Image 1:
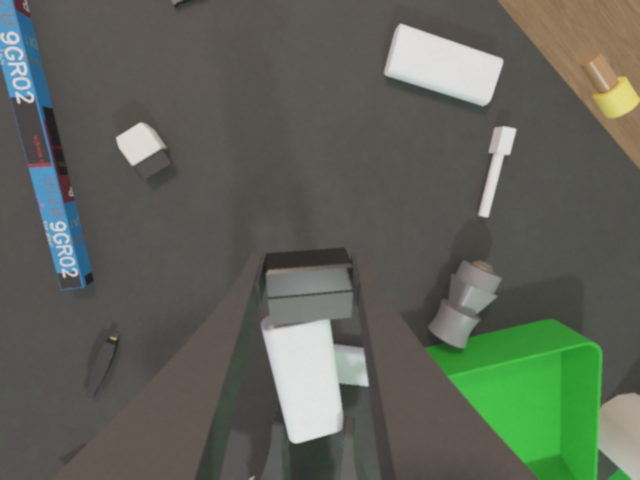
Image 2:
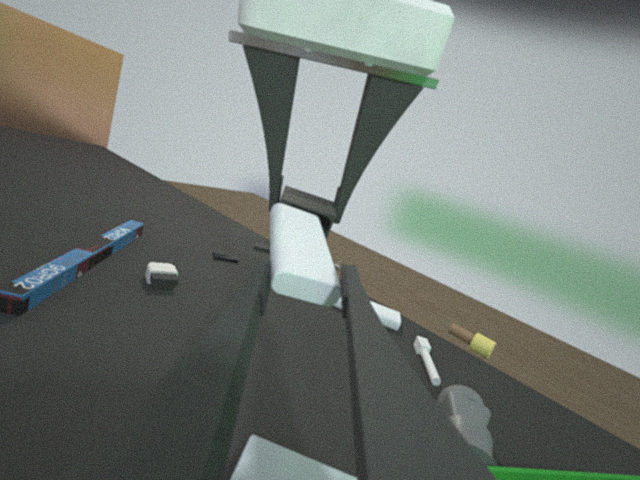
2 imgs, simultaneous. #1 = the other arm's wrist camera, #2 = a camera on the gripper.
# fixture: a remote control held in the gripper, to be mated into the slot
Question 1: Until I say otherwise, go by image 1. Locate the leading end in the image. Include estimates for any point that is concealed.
(294, 316)

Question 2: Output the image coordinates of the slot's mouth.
(309, 309)

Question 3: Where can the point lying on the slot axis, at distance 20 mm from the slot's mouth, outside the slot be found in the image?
(310, 340)

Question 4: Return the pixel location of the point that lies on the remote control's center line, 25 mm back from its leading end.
(302, 355)

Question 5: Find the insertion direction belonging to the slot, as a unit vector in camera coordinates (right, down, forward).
[-0.01, -0.89, -0.46]

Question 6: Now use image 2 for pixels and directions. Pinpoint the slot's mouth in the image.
(305, 219)

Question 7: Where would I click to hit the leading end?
(294, 217)

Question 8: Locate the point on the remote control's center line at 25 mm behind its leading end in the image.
(297, 234)

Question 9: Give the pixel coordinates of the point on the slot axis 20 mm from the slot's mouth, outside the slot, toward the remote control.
(304, 232)

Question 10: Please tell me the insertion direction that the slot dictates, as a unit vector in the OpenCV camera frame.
[-0.01, -0.47, 0.88]

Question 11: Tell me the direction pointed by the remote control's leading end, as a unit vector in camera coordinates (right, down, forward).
[-0.13, -0.46, 0.88]

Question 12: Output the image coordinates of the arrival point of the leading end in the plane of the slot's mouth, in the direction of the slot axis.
(295, 215)

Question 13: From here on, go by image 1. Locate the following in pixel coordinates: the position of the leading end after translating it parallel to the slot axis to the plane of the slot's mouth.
(294, 311)

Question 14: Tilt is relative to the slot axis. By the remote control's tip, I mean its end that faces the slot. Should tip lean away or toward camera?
toward

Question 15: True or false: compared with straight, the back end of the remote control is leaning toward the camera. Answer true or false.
true

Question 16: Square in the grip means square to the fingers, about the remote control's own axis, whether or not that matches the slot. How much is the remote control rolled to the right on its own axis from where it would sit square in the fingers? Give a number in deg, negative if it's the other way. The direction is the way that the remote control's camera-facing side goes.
22

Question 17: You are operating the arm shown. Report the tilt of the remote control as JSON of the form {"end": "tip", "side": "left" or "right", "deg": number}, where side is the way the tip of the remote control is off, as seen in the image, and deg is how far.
{"end": "tip", "side": "left", "deg": 7}

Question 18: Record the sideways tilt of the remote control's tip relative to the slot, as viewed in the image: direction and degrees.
Left, 7°

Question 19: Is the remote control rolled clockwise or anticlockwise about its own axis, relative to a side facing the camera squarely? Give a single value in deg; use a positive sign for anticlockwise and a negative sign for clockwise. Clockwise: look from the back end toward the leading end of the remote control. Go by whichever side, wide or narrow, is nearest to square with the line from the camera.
-1

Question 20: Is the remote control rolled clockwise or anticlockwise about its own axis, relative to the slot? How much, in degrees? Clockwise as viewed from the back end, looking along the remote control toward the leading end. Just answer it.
4° clockwise

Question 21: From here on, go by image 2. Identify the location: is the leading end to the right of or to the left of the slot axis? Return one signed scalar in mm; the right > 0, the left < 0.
-7.0
